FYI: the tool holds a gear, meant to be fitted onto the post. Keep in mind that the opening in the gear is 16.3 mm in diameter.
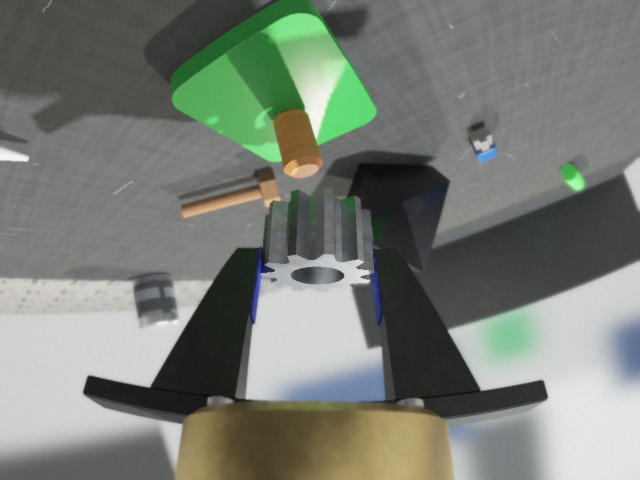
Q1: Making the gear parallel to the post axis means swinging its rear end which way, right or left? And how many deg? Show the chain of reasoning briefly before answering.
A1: Leading end at [318, 217]
20 mm back along its center line: [317, 275]
If it were straight, that would be at [333, 276]
The difference has a component of 15.3 px left
At about 3.26 px/mm, that's 15.3 / 3.26 = 4.7 mm
Its rear end leans asin(4.7 / 20) = 14° that way, so its leading end points right
So: right, 14°

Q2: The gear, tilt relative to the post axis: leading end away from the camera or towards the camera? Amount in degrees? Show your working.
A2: If it were straight, the gear would be seen about 73° from end-on
It's seen about 61° from end-on
Its rear end leans 73 - 61 = 12° towards the camera, so its leading end points away from the camera
So: away, 12°

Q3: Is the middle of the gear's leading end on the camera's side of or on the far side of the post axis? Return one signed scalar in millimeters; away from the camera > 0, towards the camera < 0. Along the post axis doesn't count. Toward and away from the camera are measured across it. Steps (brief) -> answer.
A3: Leading end at [318, 217], post at [304, 171]
Gap along the axis ≈ 16.3 mm
Pushed straight on, it lands at [306, 174]
Its miss has a component of 3.0 px away from the camera
Scale that way ≈ 1.26 px/mm
Offset = 3.0 / 1.26 = 2.4 mm
So: 2.4

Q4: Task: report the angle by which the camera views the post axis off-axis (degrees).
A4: 64°

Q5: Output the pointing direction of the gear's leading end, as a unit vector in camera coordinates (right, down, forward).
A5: [0.01, -0.90, 0.43]

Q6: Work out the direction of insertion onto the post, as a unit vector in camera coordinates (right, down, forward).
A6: [-0.25, -0.94, 0.23]
